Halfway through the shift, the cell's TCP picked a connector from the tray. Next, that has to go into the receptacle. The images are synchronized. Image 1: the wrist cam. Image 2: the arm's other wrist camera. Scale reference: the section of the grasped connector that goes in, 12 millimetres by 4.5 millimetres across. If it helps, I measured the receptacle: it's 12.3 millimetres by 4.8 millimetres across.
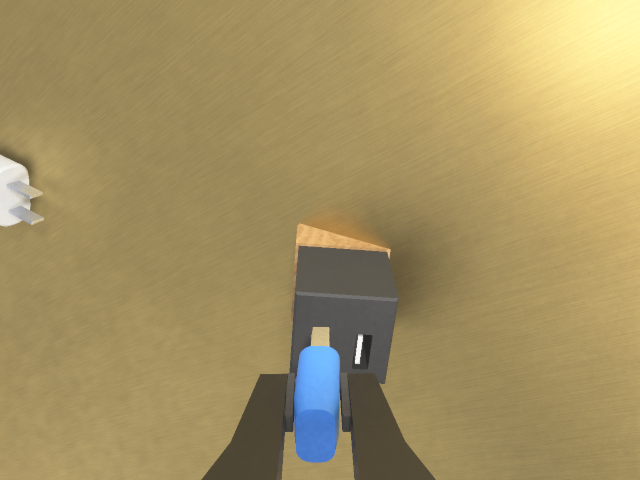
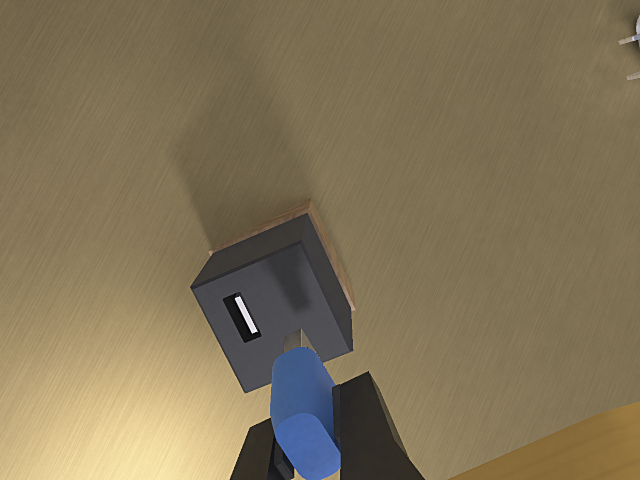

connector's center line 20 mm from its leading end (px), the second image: (307, 402)

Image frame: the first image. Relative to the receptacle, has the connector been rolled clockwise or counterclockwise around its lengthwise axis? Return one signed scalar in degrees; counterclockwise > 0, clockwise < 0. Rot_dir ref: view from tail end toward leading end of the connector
5

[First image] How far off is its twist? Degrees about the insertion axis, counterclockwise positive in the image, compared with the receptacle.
+5
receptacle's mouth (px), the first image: (362, 352)
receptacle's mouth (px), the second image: (242, 317)
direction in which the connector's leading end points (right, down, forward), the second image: [-0.03, -0.30, 0.95]
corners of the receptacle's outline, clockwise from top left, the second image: (221, 298), (240, 291), (262, 336), (244, 343)
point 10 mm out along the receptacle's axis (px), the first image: (364, 374)
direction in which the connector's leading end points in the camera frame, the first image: [0.04, -0.36, 0.93]

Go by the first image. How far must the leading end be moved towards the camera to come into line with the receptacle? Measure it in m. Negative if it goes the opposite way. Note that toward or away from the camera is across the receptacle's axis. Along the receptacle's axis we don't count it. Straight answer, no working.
-0.0114

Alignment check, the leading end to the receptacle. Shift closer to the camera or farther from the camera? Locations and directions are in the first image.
farther
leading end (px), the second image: (305, 353)

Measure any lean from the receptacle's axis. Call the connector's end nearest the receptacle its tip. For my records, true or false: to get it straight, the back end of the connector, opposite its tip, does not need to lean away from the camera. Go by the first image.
False

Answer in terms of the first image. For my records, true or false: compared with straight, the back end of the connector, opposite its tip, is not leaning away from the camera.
True
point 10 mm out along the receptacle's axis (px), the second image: (235, 334)

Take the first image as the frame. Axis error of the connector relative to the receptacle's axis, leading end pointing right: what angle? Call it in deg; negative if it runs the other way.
2

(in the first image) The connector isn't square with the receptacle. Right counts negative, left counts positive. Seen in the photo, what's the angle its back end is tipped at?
2°
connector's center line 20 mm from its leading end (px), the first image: (318, 393)
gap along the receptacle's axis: 0.0118 m
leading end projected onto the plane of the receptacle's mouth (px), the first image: (321, 321)
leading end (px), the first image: (321, 346)
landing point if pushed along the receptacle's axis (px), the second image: (308, 332)

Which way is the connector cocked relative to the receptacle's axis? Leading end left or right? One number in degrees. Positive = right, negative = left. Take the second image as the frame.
-4

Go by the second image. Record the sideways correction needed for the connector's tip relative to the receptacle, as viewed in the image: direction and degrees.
Right, 4°
